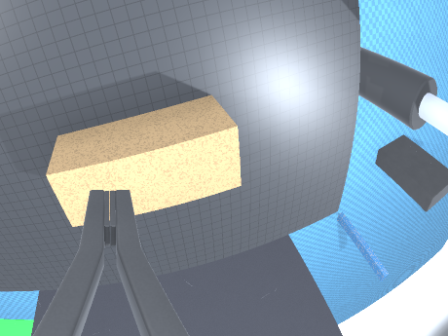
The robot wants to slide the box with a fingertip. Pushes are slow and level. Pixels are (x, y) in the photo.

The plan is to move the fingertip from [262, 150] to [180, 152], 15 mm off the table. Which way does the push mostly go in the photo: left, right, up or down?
left

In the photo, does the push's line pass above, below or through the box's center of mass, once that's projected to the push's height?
Through it

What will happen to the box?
It slides along with almost no turn.
